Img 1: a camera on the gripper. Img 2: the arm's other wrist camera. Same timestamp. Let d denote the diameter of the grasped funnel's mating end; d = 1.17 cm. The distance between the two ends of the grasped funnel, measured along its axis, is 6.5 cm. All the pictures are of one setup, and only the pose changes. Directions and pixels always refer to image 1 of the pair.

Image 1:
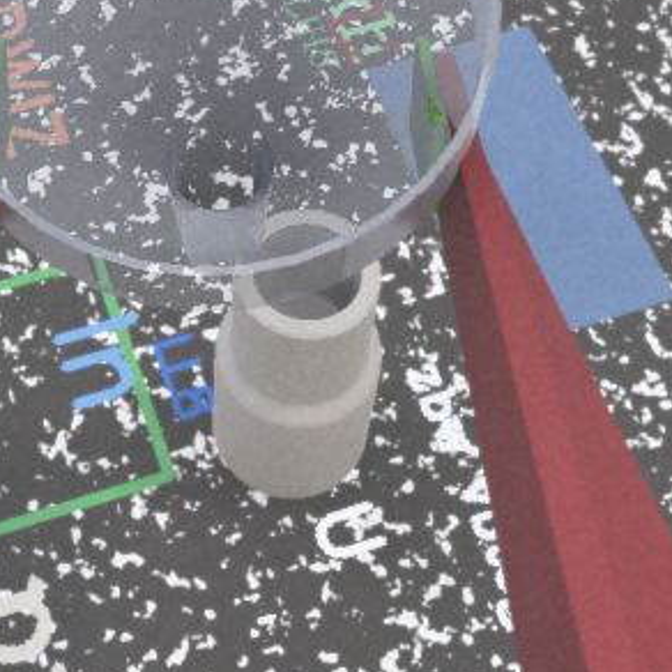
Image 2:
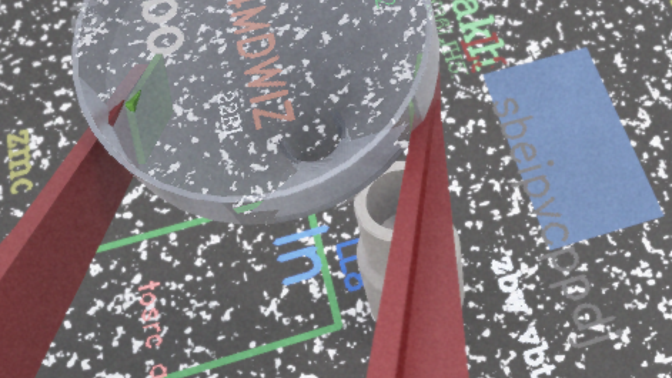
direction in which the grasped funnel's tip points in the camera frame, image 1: [0.03, 0.40, 0.92]

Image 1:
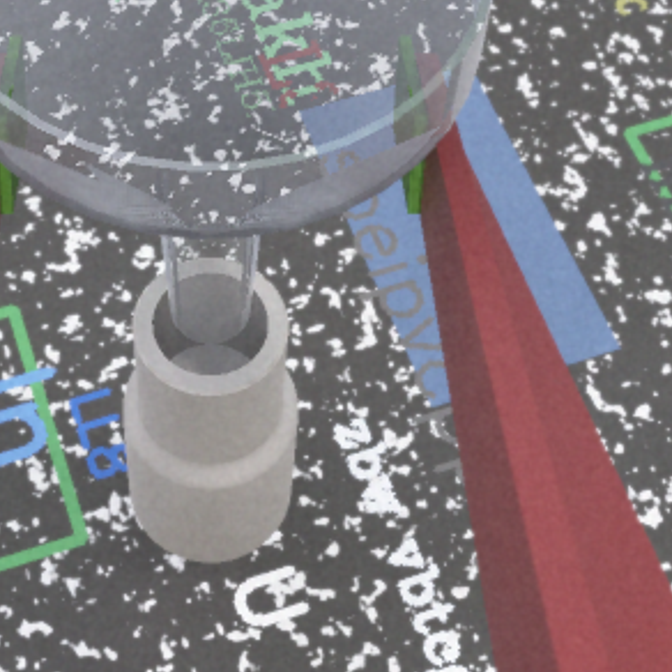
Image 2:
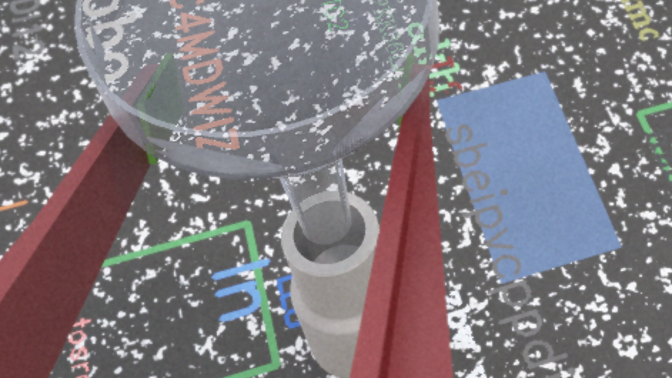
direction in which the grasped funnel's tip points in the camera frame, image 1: [0.00, 0.59, 0.81]

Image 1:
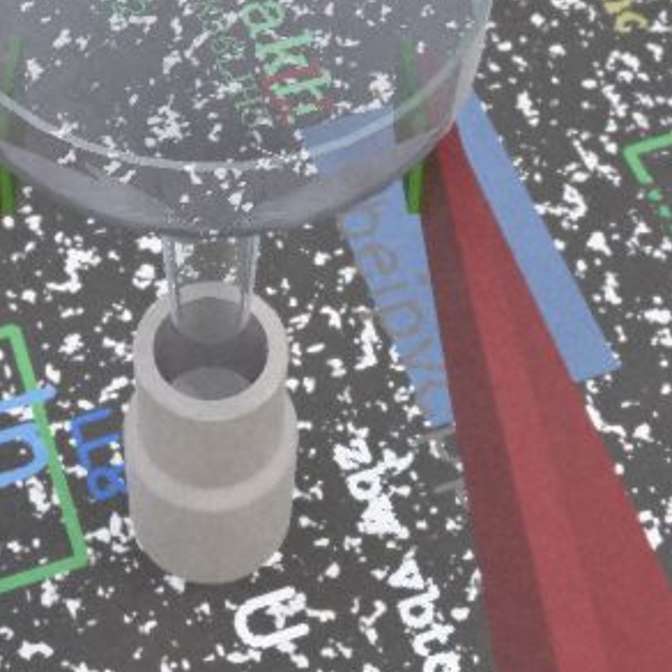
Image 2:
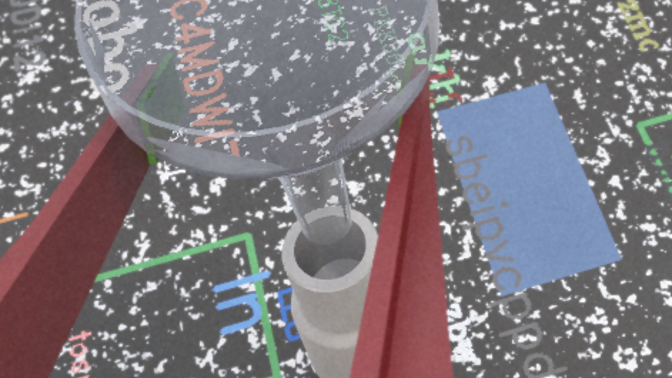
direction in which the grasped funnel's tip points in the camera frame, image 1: [0.00, 0.59, 0.81]

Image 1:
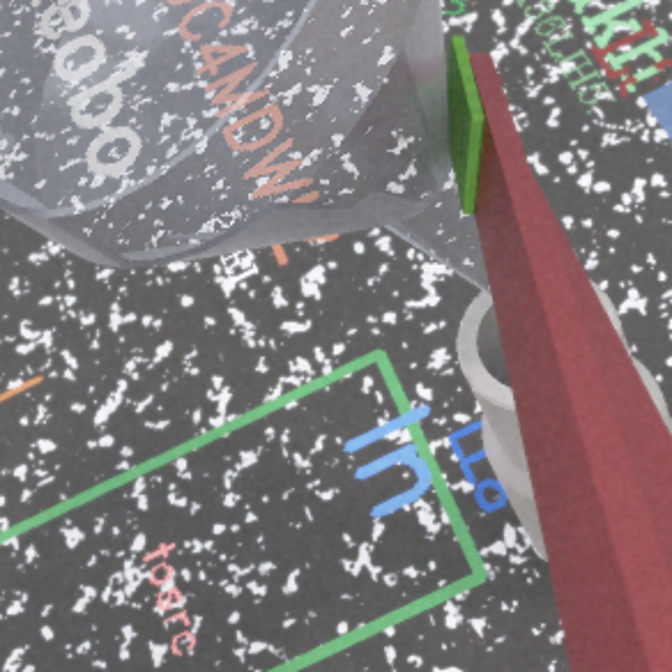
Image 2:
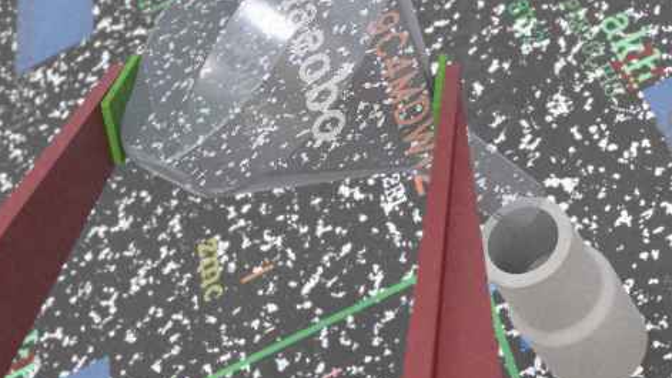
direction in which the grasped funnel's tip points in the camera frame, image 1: [0.66, 0.48, 0.58]
